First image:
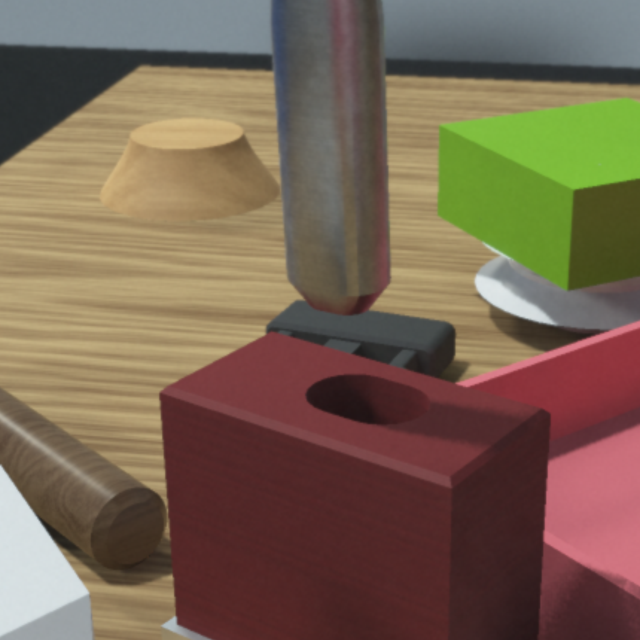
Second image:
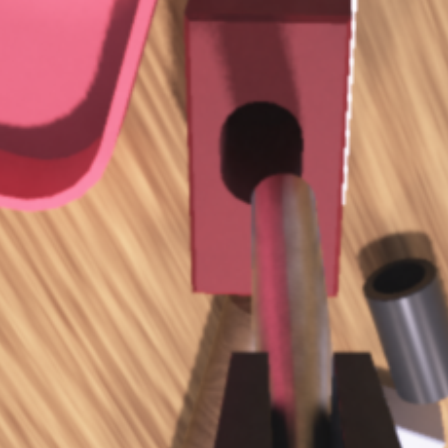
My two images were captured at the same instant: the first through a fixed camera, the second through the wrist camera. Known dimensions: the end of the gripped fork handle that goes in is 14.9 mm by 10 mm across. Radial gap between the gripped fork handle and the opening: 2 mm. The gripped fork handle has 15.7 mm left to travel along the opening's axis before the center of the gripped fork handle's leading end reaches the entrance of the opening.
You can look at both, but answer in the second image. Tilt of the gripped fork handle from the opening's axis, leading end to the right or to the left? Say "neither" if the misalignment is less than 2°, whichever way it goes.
left
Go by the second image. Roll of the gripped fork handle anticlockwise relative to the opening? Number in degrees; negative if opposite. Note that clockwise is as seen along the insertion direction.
6
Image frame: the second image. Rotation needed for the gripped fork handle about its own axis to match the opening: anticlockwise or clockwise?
clockwise
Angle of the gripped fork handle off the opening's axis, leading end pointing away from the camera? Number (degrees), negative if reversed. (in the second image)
1
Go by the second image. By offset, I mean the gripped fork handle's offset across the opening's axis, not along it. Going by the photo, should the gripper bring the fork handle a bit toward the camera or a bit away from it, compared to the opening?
A bit toward the camera, 1.3 mm.
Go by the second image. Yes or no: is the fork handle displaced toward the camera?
No
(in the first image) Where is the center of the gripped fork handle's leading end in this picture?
(339, 304)
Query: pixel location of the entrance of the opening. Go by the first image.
(367, 398)
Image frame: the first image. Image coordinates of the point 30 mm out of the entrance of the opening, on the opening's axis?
(366, 198)
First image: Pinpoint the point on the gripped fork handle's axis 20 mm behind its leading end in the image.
(333, 165)
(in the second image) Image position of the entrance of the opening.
(261, 155)
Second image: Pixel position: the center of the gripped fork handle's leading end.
(283, 206)
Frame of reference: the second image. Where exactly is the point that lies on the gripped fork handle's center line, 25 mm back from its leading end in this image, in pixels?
(289, 287)
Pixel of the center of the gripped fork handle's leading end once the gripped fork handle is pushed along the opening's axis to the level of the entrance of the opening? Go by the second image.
(286, 164)
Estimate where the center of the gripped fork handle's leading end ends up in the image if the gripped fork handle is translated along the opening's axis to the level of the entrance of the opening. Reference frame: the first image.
(341, 406)
